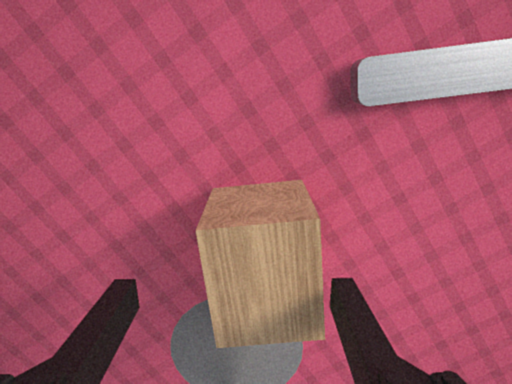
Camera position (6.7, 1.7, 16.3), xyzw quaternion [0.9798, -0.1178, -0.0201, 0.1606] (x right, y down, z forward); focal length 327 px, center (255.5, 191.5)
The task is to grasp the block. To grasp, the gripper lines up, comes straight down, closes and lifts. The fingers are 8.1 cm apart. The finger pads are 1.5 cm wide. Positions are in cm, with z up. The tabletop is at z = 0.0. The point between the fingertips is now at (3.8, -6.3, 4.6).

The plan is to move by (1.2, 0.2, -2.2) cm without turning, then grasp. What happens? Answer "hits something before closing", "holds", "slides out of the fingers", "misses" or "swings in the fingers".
holds
